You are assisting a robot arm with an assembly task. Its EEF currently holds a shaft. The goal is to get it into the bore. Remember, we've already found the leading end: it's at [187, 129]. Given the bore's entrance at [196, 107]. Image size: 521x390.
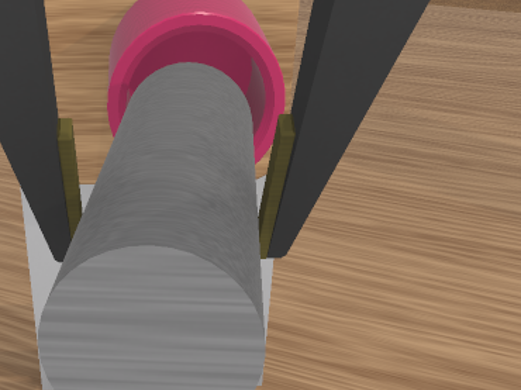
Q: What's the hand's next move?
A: Swing the shaft's back end 6 deg to the right and 5 deg away from the viewer, pivoting on its leading end. Shift the shaft 3 mm to the right. Then guide it straight in.
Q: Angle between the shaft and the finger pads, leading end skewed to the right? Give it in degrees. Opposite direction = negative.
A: +7
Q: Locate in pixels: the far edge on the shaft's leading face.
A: [199, 190]
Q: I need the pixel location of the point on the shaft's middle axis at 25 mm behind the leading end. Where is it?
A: [182, 163]
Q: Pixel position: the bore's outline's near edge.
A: [182, 35]
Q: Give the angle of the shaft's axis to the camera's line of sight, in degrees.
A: 16 deg
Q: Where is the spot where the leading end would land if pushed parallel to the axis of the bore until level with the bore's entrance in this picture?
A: [184, 110]
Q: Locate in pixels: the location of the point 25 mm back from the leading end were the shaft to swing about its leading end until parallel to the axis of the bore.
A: [195, 171]
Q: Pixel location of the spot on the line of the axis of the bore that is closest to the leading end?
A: [200, 126]
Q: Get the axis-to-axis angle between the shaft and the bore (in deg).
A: 8 deg
